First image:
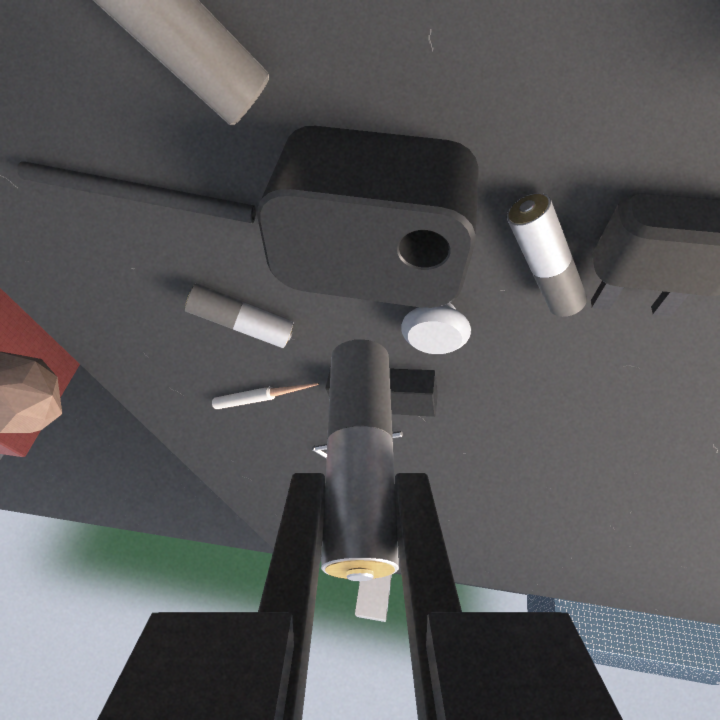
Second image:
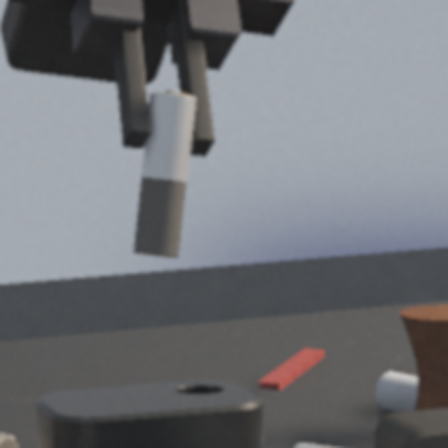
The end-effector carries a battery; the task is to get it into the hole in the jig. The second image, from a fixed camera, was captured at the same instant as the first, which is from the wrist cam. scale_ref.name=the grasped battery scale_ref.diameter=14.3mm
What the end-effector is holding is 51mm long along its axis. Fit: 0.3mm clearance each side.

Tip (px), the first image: (360, 356)
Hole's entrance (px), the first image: (423, 250)
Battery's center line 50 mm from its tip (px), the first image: (360, 570)
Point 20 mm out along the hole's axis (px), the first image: (416, 301)
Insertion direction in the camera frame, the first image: [0.16, -0.82, 0.54]
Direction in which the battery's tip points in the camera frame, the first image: [0.00, -0.79, 0.61]
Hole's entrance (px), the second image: (199, 389)
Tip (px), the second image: (155, 256)
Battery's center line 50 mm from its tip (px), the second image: (172, 94)
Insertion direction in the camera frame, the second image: [0.03, 1.00, 0.06]
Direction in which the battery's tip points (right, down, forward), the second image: [-0.11, 0.99, -0.05]
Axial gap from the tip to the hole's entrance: 42 mm
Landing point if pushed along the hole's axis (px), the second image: (159, 391)
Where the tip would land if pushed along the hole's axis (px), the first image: (383, 241)
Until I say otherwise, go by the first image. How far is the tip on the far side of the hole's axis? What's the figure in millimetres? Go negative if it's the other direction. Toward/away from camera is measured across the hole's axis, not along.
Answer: -1
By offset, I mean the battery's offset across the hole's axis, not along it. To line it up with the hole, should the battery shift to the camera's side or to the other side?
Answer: the other side
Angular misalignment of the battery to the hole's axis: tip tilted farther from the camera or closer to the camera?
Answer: Farther
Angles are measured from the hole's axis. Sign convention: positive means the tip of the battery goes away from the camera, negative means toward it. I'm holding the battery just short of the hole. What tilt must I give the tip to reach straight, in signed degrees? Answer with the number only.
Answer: -5
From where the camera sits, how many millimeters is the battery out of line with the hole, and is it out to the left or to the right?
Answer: 12 mm, to the left
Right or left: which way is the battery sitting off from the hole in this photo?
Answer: left
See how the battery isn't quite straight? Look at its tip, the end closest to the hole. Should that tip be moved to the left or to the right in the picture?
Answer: Right
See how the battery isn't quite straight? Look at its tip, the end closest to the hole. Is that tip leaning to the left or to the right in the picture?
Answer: Left
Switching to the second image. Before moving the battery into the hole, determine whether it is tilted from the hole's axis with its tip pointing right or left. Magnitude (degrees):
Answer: Left, 8 degrees
